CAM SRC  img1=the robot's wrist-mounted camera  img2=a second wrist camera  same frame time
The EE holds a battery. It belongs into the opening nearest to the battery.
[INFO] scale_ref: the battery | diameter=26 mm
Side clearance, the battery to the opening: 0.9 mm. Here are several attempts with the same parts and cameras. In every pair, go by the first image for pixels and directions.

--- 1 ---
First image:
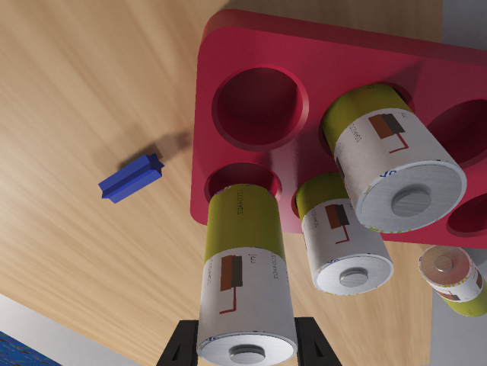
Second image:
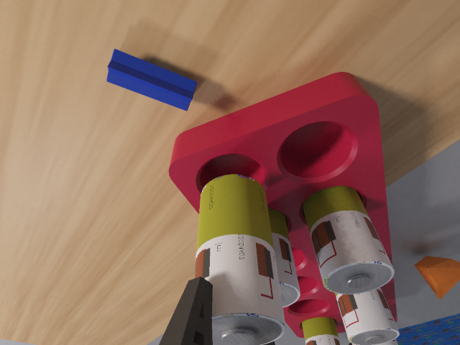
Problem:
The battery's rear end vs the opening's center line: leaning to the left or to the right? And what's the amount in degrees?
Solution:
0°

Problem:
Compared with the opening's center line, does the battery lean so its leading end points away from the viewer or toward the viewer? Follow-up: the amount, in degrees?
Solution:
0°
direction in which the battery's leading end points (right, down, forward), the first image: [-0.02, -0.68, 0.74]

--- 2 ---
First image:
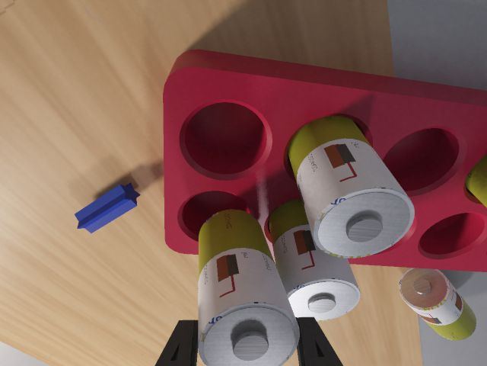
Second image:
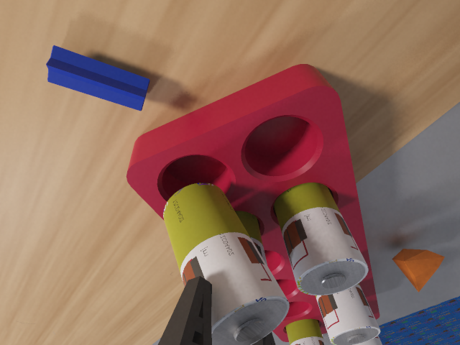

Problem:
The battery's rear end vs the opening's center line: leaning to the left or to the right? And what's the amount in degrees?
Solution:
right, 5°

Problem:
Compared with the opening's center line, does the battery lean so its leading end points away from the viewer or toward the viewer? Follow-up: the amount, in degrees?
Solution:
away, 16°
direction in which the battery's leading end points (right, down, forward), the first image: [-0.13, -0.37, 0.92]

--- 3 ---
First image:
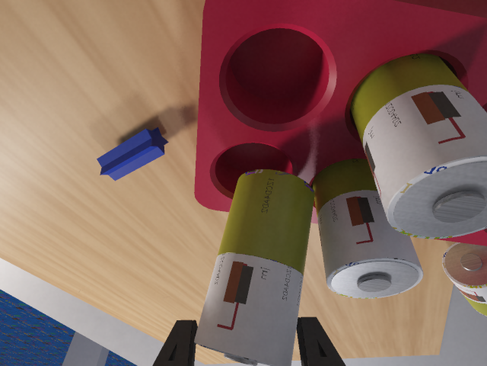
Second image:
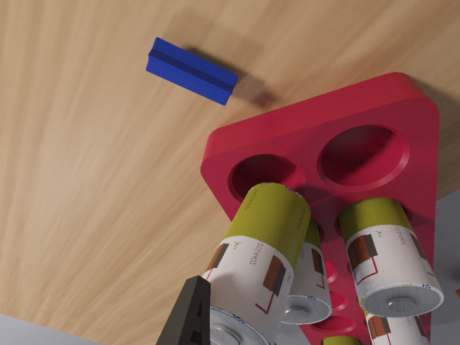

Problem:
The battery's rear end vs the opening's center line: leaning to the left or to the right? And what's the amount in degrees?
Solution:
left, 11°

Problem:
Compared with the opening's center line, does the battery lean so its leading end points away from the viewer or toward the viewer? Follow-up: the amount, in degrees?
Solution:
toward, 15°
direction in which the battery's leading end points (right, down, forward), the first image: [0.23, -0.86, 0.45]

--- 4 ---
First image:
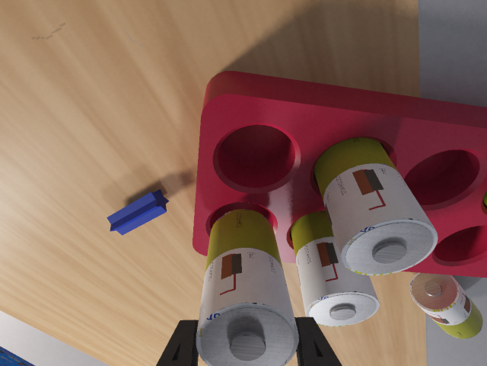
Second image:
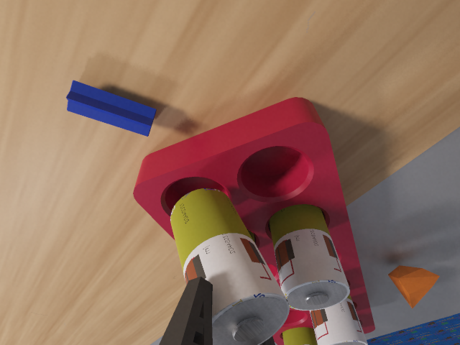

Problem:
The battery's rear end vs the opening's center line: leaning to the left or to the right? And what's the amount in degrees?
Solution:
right, 1°

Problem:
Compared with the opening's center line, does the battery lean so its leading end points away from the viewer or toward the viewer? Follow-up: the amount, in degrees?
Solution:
away, 19°
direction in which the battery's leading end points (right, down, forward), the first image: [-0.03, -0.37, 0.93]

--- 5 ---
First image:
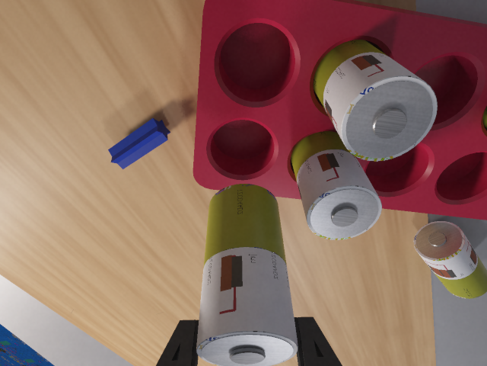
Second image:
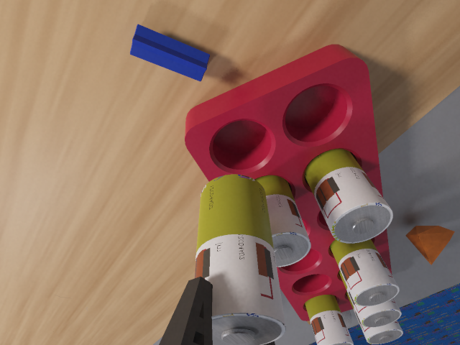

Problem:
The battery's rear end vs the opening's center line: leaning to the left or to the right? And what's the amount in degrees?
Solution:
0°

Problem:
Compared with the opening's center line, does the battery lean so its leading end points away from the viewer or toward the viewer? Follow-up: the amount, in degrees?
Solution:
toward, 5°
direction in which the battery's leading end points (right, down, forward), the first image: [-0.02, -0.68, 0.74]

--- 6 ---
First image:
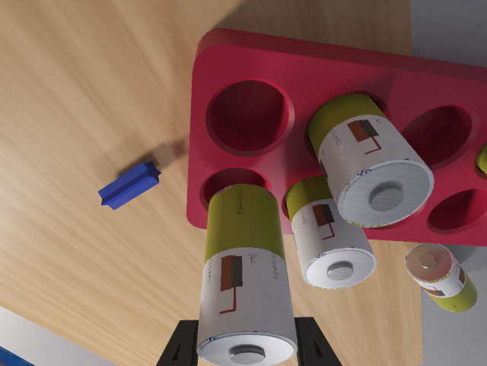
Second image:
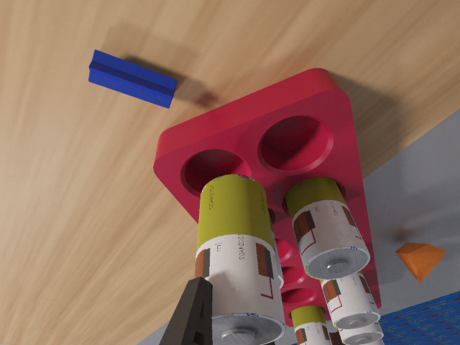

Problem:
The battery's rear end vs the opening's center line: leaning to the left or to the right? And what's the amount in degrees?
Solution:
left, 2°

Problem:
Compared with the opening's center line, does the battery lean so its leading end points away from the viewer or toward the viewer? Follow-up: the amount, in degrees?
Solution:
toward, 2°
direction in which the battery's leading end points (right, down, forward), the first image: [-0.02, -0.68, 0.74]
